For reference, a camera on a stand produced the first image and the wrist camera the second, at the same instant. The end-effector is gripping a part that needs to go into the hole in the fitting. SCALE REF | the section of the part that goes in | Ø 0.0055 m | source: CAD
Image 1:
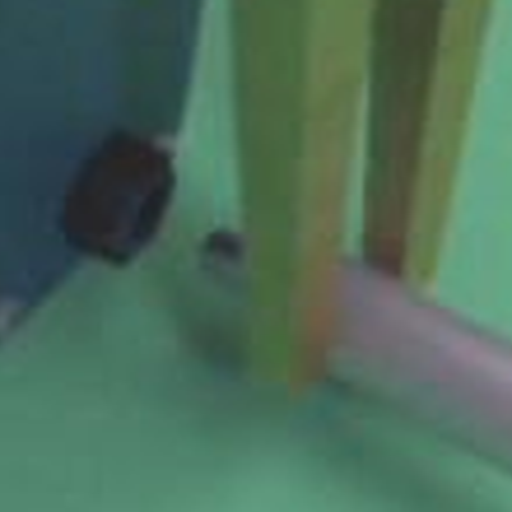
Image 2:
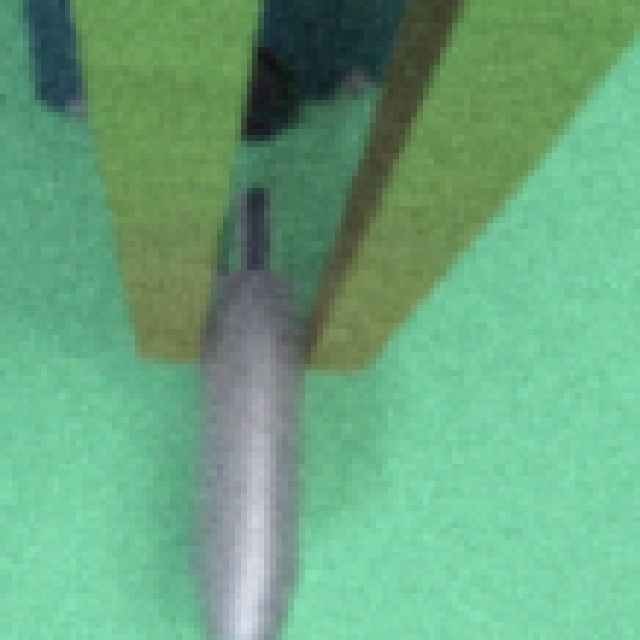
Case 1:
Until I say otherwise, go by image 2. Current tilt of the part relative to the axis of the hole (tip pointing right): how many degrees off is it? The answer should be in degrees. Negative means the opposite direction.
8
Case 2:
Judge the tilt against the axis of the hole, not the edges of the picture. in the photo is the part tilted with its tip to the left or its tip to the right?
right
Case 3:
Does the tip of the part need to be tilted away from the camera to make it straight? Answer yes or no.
no
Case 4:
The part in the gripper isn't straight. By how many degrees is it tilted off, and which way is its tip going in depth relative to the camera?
8°, tip away from the camera
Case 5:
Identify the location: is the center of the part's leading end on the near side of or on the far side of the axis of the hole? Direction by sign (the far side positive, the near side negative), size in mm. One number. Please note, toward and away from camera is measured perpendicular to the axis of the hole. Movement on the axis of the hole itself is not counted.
1
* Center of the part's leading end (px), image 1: (211, 246)
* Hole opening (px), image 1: (147, 213)
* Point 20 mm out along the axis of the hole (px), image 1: (318, 298)
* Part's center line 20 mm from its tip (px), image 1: (371, 332)
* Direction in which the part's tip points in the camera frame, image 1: [-0.69, -0.49, 0.54]
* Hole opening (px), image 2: (244, 127)
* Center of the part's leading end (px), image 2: (255, 195)
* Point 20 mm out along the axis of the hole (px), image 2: (267, 307)
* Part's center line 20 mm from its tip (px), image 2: (251, 373)
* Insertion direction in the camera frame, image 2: [-0.10, -0.98, 0.15]
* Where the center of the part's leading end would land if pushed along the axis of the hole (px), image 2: (247, 129)
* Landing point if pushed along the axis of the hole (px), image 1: (148, 215)
